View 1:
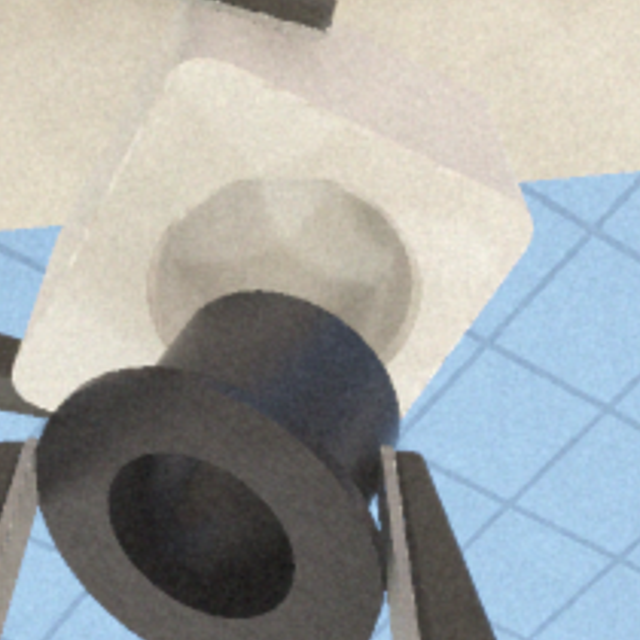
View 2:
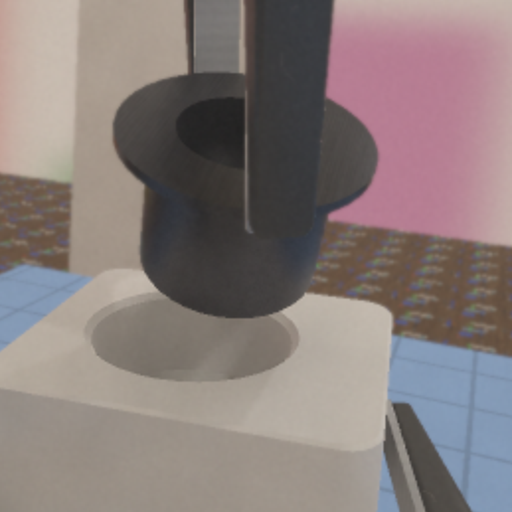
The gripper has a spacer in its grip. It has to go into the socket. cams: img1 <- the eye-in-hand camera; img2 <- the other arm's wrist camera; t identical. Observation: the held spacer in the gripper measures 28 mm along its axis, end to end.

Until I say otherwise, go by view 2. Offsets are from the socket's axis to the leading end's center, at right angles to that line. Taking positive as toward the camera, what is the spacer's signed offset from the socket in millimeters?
-1.5 mm
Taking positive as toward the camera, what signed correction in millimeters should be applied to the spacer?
+1.5 mm
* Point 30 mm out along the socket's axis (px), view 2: [199, 180]
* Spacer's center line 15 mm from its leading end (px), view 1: [242, 464]
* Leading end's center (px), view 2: [227, 255]
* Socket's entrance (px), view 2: [192, 329]
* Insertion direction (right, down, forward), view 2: [-0.05, 0.98, 0.19]
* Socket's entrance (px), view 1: [284, 294]
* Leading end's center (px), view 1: [284, 394]
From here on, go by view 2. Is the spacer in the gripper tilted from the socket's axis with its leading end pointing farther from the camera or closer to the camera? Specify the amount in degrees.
21 degrees farther
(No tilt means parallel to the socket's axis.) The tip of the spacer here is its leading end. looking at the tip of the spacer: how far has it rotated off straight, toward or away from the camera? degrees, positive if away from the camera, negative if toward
+21°
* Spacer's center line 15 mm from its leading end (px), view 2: [237, 192]
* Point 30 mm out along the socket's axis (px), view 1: [284, 433]
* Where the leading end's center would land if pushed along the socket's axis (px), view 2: [224, 327]
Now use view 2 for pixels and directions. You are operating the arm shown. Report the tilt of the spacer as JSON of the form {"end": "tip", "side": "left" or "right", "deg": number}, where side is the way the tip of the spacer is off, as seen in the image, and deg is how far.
{"end": "tip", "side": "left", "deg": 4}
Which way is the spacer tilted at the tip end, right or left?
Left
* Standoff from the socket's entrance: 15.1 mm
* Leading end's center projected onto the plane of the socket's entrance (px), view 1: [284, 328]
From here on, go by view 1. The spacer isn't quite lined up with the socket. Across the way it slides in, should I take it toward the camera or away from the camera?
toward
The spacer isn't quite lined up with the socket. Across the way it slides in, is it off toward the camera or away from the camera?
away
